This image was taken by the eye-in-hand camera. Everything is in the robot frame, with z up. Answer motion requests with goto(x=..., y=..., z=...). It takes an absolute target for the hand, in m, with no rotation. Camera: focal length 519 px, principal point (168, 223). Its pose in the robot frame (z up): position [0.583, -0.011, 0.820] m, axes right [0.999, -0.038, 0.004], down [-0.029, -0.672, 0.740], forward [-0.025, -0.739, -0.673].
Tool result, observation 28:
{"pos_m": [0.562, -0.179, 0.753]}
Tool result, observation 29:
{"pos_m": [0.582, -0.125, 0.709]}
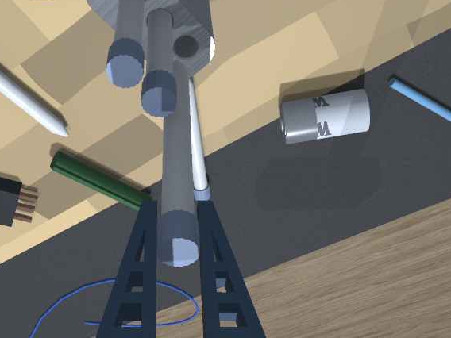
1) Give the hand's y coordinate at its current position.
-0.125 m
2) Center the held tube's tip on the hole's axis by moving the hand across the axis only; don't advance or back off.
goto(x=0.586, y=-0.126, z=0.709)
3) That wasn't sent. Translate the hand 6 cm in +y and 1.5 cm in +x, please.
goto(x=0.597, y=-0.065, z=0.709)
